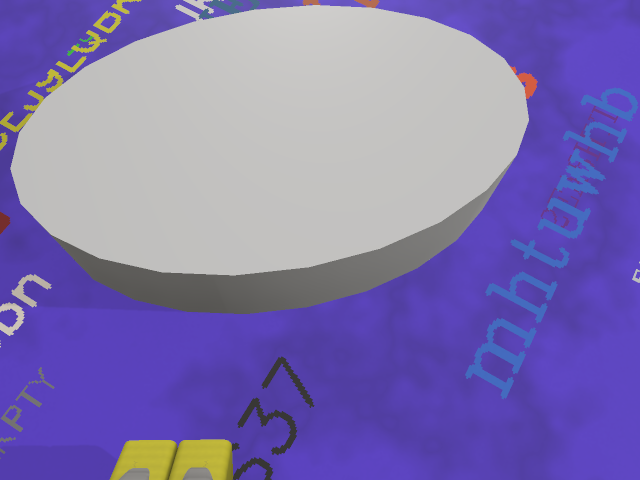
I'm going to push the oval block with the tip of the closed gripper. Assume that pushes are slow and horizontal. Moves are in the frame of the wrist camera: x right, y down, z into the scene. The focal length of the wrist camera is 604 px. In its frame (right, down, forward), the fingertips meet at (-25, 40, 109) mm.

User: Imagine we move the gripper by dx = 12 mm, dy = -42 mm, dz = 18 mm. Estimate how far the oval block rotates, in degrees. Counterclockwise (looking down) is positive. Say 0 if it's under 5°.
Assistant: 0

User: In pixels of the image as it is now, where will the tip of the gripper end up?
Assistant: (256, 229)

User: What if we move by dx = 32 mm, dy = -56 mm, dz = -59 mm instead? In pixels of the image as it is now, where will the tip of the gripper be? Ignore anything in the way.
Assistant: (406, 40)

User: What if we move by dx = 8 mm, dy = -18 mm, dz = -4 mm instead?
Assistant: (218, 361)
